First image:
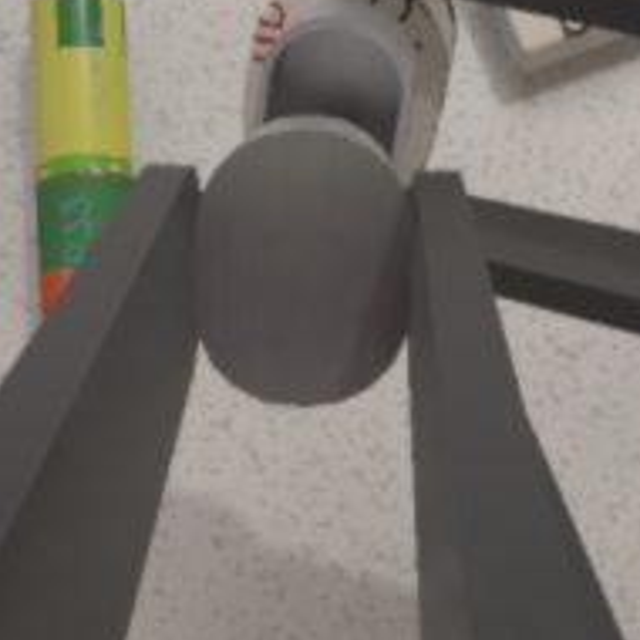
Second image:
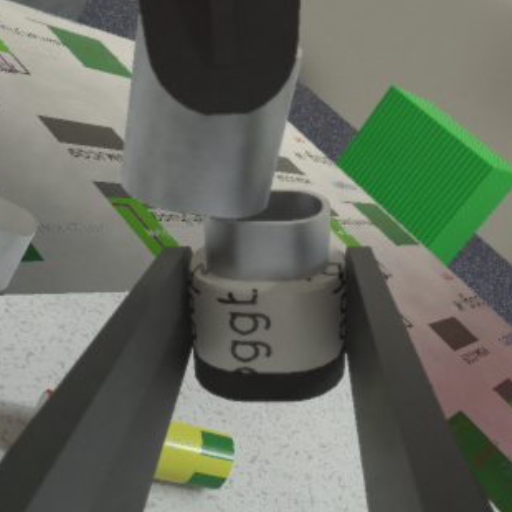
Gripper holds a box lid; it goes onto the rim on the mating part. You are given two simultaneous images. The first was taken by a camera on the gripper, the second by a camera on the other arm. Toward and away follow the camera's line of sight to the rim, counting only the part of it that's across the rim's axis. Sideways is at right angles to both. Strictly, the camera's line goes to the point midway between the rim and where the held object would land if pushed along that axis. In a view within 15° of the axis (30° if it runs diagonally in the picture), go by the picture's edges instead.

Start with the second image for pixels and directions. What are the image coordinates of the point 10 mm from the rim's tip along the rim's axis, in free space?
(265,156)

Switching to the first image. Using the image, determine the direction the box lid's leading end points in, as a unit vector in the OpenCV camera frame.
[-0.03, -0.09, 1.00]

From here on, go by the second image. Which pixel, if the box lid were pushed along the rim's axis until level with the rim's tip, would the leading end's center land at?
(196,204)

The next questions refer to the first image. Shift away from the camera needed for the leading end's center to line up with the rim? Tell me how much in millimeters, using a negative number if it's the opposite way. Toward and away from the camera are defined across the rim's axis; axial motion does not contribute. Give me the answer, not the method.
-13.5

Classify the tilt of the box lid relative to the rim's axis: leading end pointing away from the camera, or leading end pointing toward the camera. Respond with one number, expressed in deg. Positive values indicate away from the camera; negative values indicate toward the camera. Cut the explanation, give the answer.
+14

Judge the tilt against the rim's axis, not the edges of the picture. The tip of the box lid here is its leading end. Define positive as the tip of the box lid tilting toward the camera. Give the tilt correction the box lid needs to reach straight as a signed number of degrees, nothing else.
14

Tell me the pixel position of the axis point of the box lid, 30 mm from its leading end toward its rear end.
(303,269)

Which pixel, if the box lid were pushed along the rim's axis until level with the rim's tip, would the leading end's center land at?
(312,221)

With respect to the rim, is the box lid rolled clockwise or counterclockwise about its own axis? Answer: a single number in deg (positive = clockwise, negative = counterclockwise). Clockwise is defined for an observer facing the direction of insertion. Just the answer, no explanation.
-9

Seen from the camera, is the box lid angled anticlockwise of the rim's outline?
Yes

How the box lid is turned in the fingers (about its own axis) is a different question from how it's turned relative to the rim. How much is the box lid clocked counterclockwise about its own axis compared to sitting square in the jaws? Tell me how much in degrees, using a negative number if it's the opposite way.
0

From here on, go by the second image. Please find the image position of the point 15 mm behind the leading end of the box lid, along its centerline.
(208,116)

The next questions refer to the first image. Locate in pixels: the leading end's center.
(308,230)

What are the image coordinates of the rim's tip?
(330,117)

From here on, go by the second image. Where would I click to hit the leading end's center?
(195,188)

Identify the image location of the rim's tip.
(266,205)

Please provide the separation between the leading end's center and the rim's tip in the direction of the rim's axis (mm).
3.5 mm

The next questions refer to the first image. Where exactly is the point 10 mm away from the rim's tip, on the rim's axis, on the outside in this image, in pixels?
(319,139)

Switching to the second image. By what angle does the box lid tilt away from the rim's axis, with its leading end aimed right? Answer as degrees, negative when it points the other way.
-13

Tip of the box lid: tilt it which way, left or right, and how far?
13° to the right
